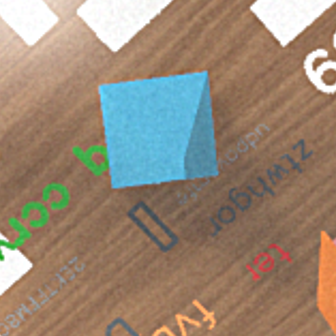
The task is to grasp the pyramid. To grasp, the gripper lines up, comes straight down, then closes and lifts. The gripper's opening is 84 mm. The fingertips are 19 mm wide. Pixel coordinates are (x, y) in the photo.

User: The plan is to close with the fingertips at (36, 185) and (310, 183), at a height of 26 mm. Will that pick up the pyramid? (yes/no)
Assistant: yes
